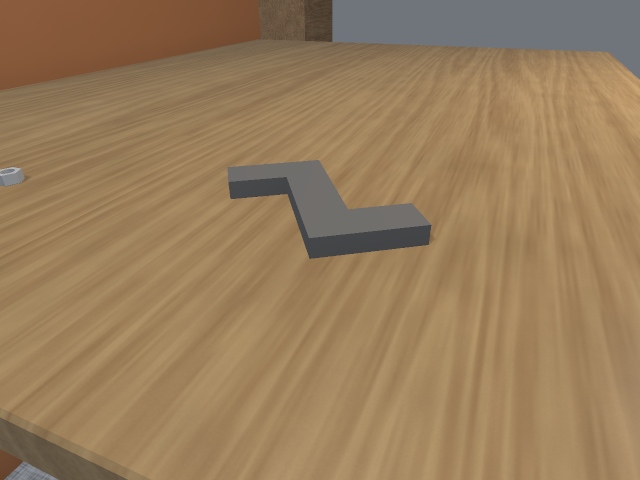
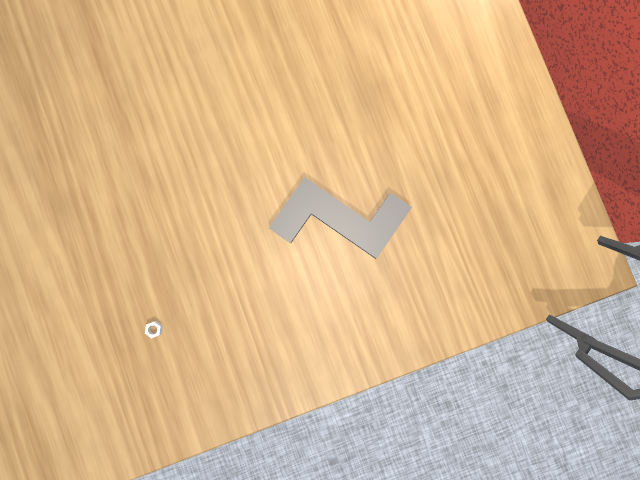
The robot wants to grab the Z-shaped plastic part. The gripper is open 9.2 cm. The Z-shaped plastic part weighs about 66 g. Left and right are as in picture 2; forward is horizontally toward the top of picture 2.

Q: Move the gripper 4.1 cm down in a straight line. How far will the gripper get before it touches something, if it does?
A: About 3.5 cm
